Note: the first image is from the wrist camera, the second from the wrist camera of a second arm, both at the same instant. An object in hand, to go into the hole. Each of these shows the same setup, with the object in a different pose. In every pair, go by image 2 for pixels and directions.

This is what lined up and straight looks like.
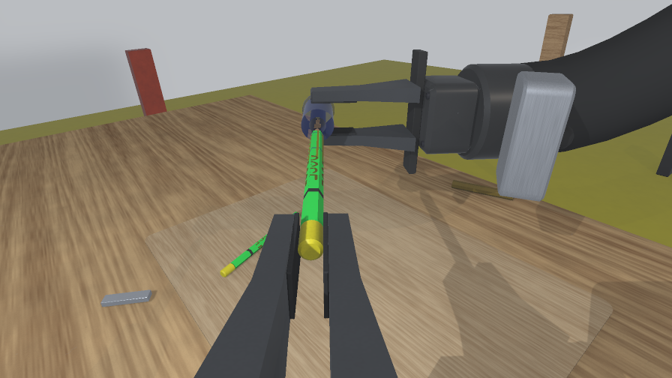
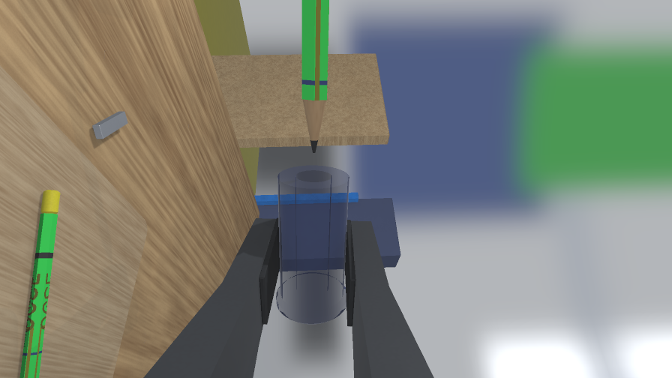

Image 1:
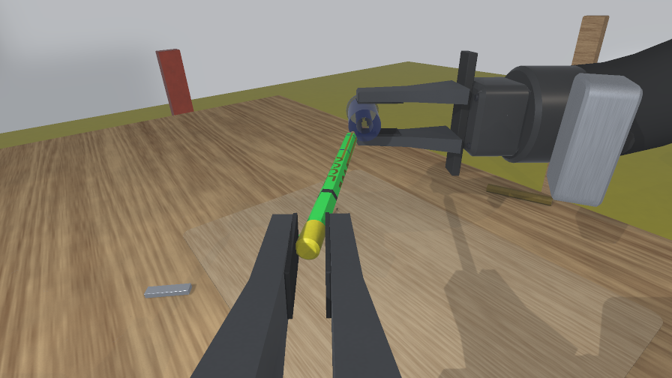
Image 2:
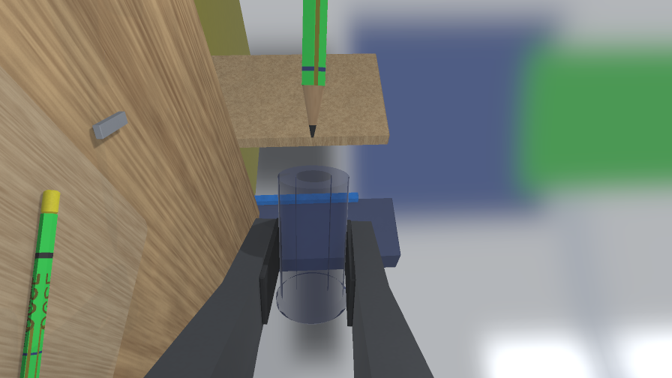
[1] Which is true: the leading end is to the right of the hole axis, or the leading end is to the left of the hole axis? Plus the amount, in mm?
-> 0.6 mm left
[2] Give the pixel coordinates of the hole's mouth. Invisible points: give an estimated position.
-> [313, 176]
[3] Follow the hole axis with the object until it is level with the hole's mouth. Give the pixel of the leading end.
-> [312, 168]

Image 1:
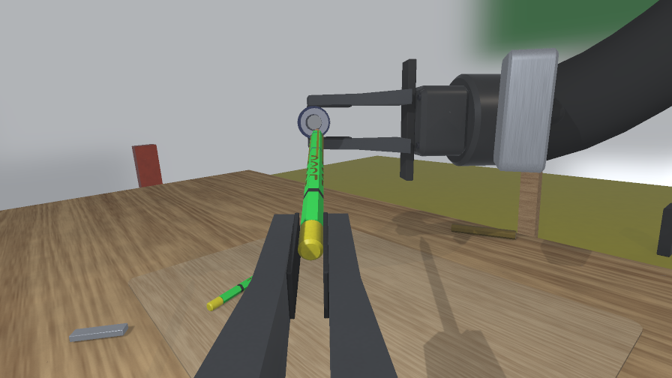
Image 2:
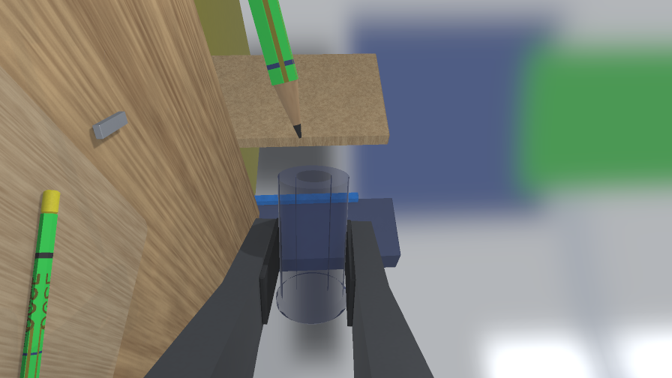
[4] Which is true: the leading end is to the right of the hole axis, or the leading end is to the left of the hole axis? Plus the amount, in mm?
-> 4.0 mm left
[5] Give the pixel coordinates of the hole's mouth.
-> [313, 176]
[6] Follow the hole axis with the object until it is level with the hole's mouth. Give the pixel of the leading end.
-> [300, 178]

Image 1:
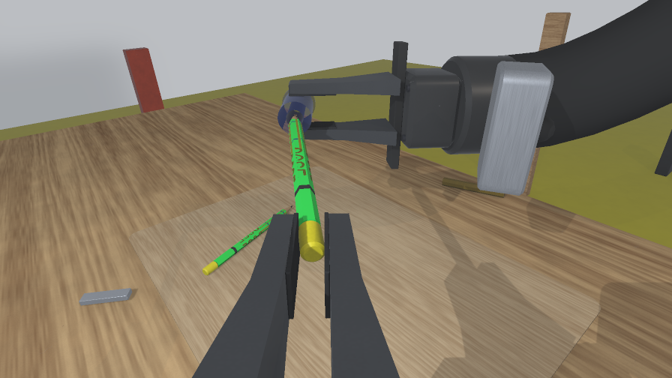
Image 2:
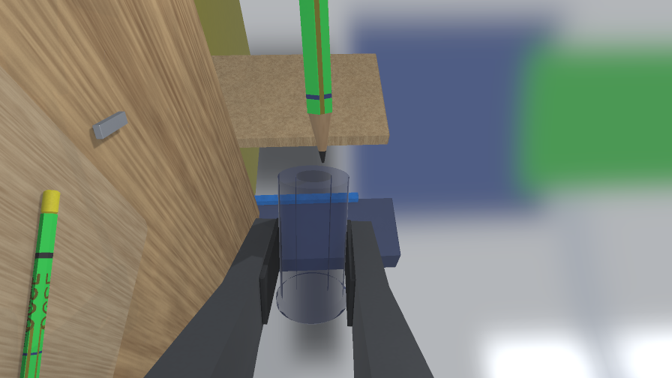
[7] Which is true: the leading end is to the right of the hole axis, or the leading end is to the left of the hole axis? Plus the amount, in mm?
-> 2.8 mm right
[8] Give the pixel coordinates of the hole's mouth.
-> [313, 176]
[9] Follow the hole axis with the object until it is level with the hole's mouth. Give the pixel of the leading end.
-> [322, 176]

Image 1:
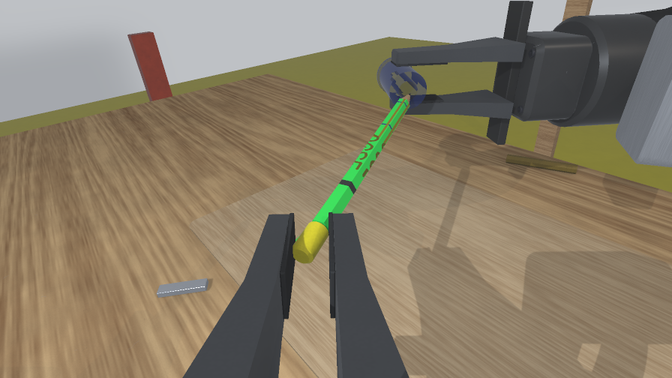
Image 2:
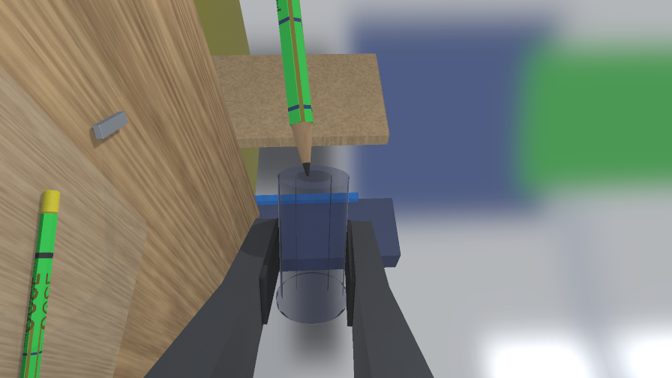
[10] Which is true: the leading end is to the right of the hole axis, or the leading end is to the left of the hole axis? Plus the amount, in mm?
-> 1.8 mm left
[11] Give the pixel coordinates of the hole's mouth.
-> [313, 176]
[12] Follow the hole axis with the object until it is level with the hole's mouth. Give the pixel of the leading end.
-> [307, 177]

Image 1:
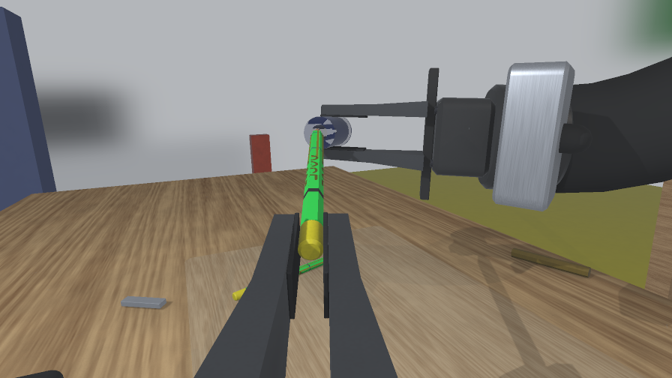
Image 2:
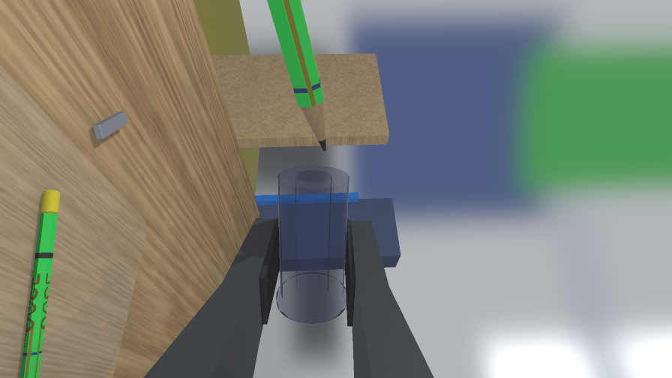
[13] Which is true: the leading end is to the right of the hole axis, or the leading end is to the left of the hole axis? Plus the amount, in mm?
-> 3.2 mm right
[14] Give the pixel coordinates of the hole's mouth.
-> [313, 176]
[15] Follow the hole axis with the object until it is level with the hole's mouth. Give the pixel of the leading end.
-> [324, 177]
